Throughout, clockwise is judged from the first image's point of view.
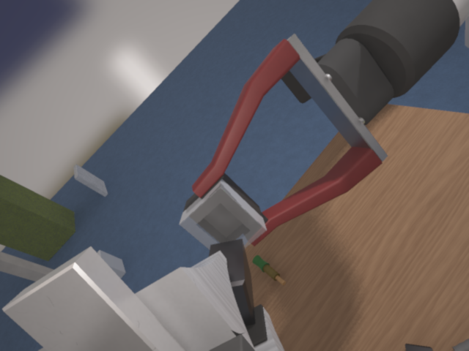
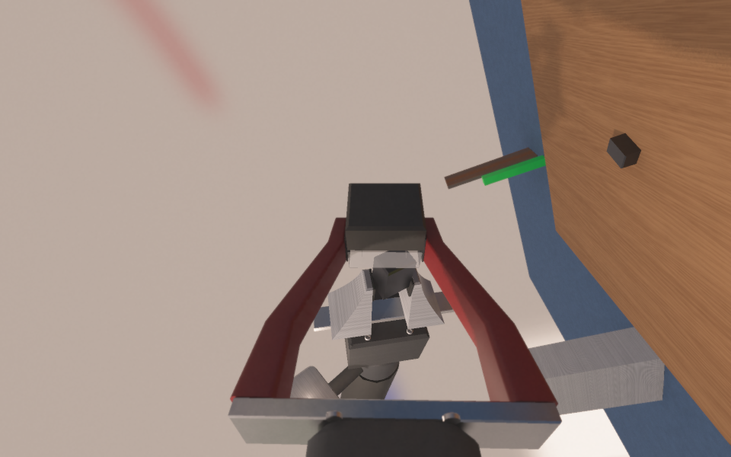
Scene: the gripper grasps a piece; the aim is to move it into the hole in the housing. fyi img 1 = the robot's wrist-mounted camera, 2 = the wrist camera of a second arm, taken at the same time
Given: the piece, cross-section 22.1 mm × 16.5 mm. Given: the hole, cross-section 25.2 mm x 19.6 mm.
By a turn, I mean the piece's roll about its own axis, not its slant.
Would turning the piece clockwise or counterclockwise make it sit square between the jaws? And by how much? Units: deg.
counterclockwise, 21°
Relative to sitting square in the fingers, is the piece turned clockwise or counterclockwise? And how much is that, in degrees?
clockwise, 21°
